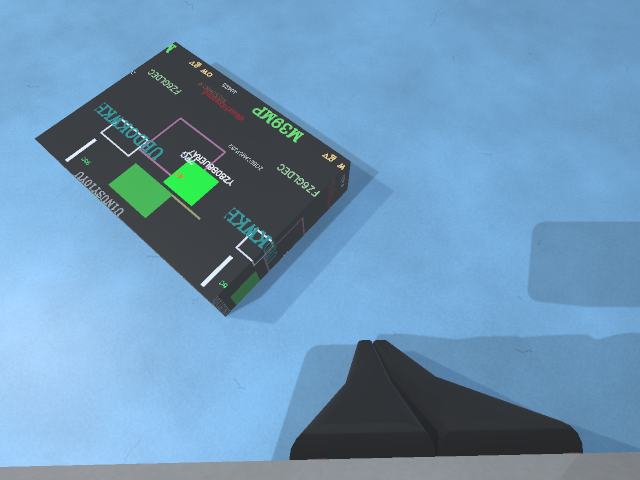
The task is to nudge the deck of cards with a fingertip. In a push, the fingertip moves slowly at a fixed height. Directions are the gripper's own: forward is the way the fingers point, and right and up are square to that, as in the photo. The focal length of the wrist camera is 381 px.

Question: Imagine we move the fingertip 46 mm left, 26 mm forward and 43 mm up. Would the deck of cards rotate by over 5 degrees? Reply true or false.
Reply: false
